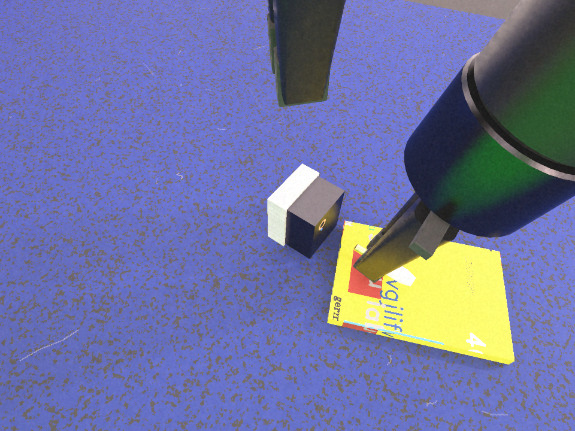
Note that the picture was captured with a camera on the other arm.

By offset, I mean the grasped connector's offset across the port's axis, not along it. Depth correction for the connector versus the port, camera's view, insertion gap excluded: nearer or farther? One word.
nearer

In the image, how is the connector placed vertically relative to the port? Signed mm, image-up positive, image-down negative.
-1 mm

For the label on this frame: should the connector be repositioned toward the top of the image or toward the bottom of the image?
Top

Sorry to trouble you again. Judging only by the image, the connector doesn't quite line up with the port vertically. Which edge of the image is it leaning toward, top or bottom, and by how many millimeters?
Bottom, 1 mm
